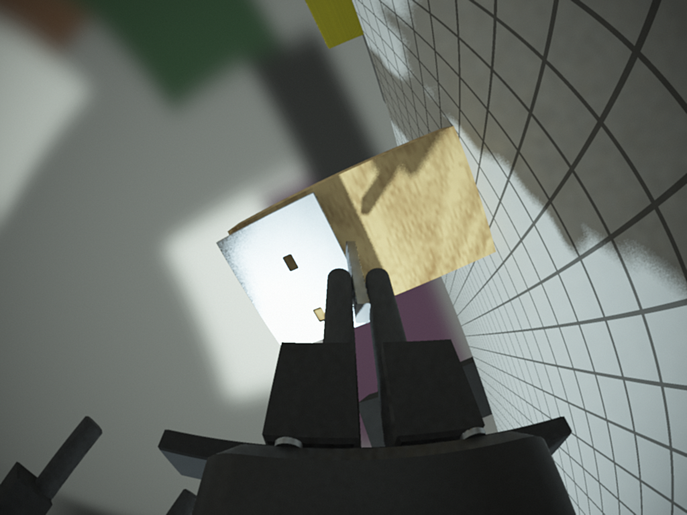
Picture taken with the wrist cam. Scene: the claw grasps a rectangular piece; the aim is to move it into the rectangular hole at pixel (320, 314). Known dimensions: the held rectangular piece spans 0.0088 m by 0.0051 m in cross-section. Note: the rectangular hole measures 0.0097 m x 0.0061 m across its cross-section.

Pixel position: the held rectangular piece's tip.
[350, 248]

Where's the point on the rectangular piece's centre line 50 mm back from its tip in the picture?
[360, 302]

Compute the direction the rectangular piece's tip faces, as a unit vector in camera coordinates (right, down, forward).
[-0.05, -0.44, 0.90]

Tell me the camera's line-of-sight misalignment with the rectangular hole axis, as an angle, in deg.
32°

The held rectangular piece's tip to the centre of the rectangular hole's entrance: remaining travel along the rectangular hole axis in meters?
0.0007 m

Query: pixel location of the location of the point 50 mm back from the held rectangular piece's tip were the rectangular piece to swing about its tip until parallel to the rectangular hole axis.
[348, 292]

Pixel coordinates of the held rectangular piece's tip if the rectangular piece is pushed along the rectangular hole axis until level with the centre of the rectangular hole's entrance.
[350, 248]

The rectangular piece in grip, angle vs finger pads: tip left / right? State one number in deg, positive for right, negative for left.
-3

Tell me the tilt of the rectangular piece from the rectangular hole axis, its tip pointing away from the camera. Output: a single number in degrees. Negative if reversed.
-4

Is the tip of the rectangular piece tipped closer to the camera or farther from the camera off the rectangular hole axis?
Closer

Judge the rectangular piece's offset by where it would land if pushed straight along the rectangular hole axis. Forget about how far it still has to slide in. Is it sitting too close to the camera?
Yes

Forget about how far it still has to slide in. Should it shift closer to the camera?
No

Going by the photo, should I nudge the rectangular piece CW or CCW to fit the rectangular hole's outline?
Nudge it 26° CCW.

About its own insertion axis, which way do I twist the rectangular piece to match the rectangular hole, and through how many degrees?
Counterclockwise, through 26 degrees.
